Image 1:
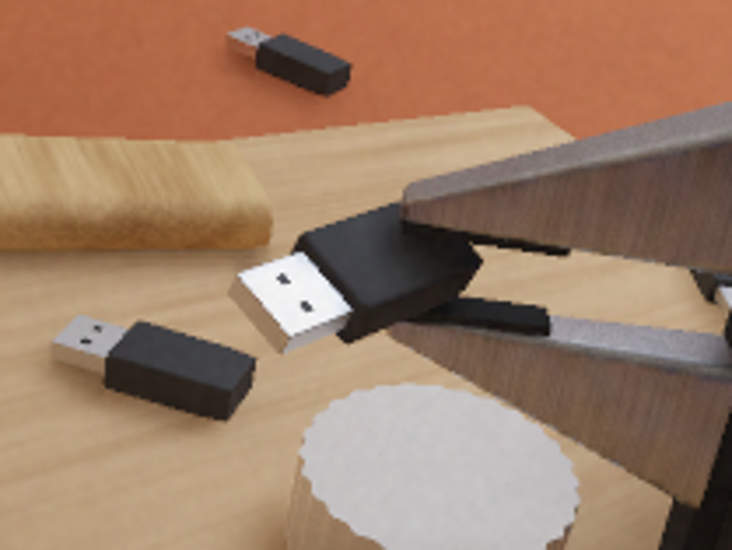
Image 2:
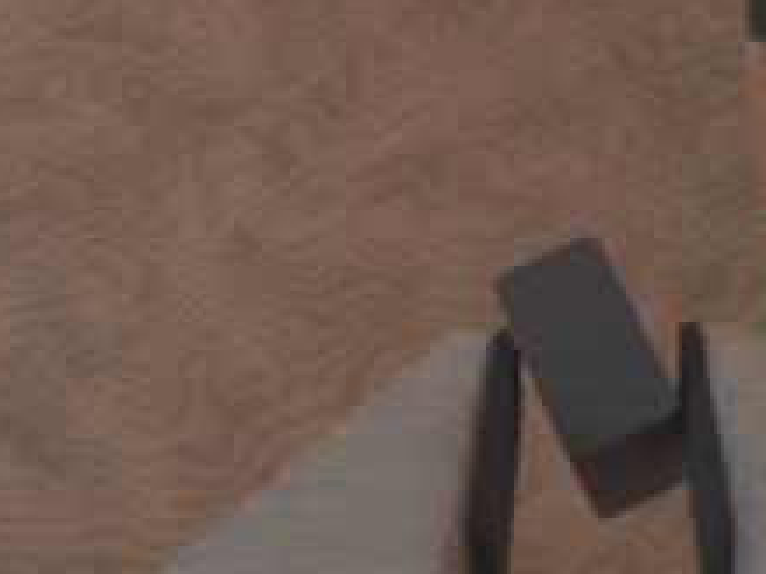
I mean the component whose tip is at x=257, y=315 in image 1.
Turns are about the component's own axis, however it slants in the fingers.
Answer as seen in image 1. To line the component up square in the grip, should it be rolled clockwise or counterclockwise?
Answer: counterclockwise
